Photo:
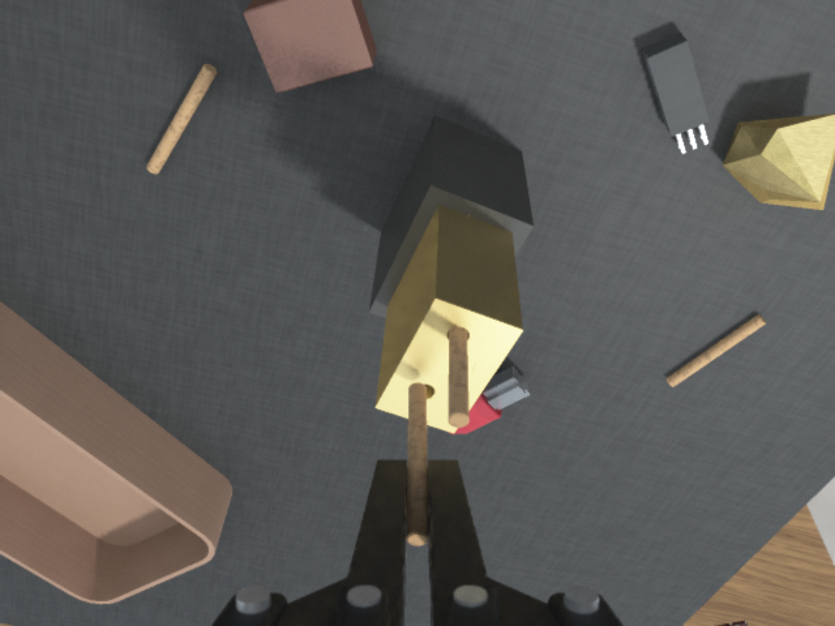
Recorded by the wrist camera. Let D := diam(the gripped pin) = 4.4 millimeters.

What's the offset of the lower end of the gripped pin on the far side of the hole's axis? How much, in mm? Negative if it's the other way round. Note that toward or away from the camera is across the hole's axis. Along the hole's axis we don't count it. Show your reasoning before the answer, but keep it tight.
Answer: Tip at (417, 388), hole at (424, 391)
Gap along the axis ≈ 3.5 mm
Pushed straight in, it lands at (418, 378)
Its miss has a component of 13.3 px toward the camera
Scale that way ≈ 2.92 px/mm
Offset = 13.3 / 2.92 = 4.6 mm
Answer: -4.6
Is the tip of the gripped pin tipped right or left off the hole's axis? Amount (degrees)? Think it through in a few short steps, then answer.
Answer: Tip at (417, 388)
30 mm back along its center line: (417, 486)
If it were straight, that would be at (411, 486)
The difference has a component of 5.9 px right
At about 4.72 px/mm, that's 5.9 / 4.72 = 1.3 mm
Its tail end leans asin(1.3 / 30) = 2° that way, so its tip points left
Answer: left, 2°
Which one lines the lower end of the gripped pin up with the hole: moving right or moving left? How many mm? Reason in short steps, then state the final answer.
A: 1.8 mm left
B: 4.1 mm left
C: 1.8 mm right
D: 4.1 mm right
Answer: Tip at (417, 388), hole at (424, 391)
Gap along the axis ≈ 3.5 mm
Pushed straight in, it lands at (418, 378)
Its miss has a component of 7.3 px left
Scale that way ≈ 4.01 px/mm
Offset = 7.3 / 4.01 = 1.8 mm
Answer: C
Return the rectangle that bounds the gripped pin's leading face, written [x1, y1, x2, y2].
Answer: [408, 381, 426, 394]
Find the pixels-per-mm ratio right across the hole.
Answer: 4.0
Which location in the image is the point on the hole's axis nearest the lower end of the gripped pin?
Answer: (424, 401)
